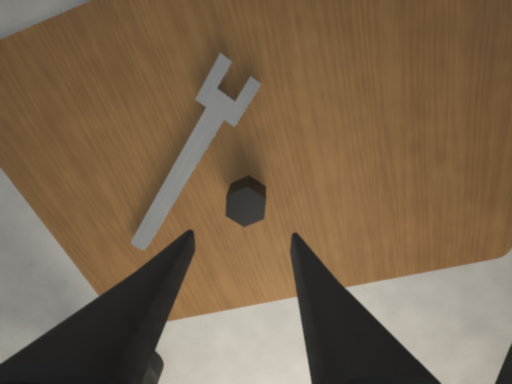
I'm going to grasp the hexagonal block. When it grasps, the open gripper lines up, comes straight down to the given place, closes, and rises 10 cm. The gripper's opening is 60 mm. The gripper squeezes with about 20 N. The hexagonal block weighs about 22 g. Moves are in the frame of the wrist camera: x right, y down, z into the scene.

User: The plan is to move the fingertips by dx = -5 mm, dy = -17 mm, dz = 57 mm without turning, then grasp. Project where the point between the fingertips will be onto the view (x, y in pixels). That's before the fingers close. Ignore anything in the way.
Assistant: [241, 207]

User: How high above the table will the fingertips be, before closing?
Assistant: 12 mm

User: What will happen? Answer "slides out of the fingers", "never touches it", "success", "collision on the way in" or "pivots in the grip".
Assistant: success
